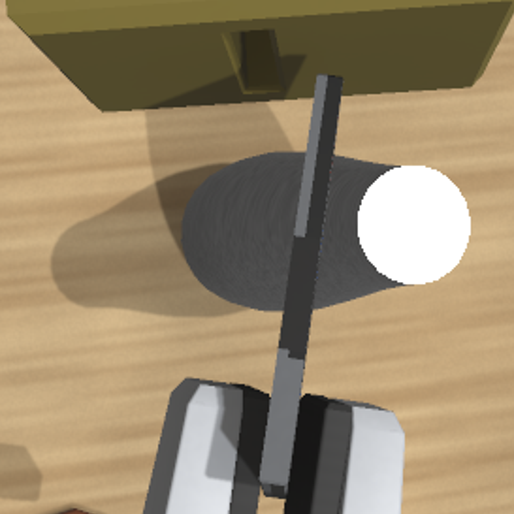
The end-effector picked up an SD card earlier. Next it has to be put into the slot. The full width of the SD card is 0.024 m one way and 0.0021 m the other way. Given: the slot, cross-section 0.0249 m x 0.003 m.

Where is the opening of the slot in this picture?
[257, 65]
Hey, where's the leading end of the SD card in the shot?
[326, 119]
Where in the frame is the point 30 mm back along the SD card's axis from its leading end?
[277, 466]
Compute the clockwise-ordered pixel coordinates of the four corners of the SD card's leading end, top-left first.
[317, 72], [343, 76], [333, 157], [311, 154]
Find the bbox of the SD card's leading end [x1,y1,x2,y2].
[311, 72, 343, 157]
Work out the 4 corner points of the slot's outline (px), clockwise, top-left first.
[228, 33], [267, 30], [280, 90], [248, 92]
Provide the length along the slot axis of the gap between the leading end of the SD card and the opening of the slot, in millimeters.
4.4 mm
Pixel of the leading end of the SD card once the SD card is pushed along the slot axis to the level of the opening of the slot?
[323, 69]
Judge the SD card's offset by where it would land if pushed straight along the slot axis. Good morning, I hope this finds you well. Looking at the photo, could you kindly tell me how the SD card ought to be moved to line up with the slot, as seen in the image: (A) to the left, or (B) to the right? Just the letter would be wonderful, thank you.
A
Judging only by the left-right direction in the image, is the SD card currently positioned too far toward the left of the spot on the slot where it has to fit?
No
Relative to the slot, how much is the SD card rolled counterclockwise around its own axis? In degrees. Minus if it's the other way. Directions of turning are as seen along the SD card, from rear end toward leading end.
-2
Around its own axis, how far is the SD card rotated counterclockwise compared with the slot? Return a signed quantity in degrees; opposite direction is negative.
-2
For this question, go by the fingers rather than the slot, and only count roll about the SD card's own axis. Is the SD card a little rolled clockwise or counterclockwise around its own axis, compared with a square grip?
counterclockwise
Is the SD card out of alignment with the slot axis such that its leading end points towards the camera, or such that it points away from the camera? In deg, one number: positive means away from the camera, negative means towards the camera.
8
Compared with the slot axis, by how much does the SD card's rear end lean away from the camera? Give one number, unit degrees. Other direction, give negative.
-8
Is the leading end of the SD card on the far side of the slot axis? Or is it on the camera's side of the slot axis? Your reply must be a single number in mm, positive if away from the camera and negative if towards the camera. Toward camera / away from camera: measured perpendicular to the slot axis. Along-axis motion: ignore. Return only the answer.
3.9
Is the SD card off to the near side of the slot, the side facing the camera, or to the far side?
far
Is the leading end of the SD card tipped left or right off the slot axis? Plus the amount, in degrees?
right, 11 deg
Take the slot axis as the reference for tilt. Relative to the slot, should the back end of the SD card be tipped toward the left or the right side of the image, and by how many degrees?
Toward the right side, 11 degrees
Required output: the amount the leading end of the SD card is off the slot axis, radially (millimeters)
6.8 mm
